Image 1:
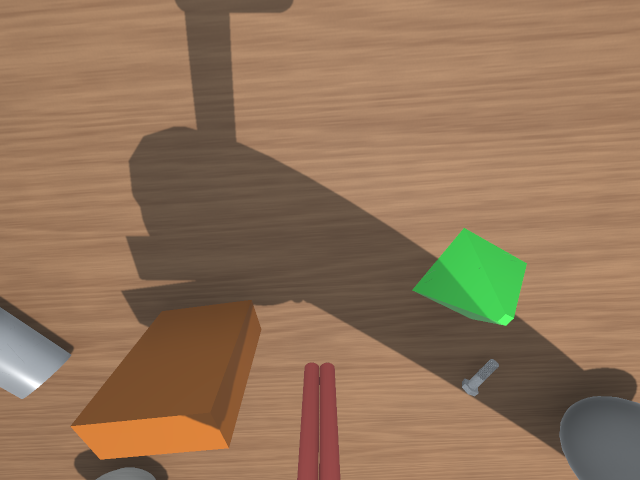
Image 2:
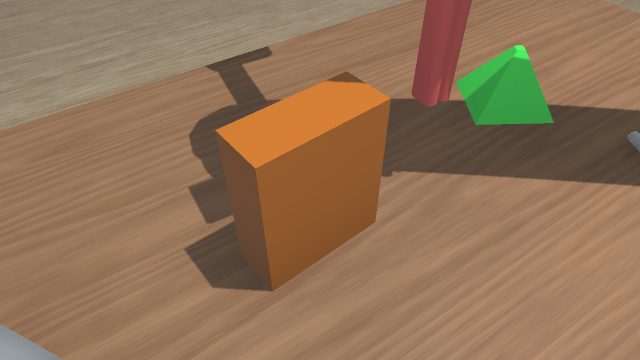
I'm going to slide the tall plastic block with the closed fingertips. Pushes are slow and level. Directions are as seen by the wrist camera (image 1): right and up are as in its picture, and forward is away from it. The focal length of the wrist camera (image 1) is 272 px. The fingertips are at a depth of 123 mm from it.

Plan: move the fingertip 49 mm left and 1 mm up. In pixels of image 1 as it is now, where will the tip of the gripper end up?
(210, 369)

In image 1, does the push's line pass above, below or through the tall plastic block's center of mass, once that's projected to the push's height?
Above it

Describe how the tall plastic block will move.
It slides, and turns counterclockwise by about 10° (seen from above).
